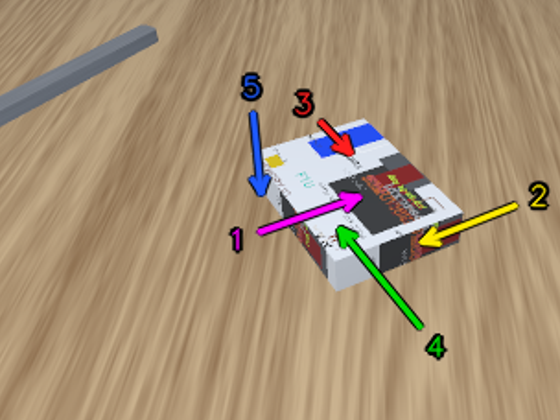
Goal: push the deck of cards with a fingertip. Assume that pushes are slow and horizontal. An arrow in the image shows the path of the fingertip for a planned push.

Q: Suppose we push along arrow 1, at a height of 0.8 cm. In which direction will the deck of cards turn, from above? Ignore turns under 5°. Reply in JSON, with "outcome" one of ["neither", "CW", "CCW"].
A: {"outcome": "neither"}
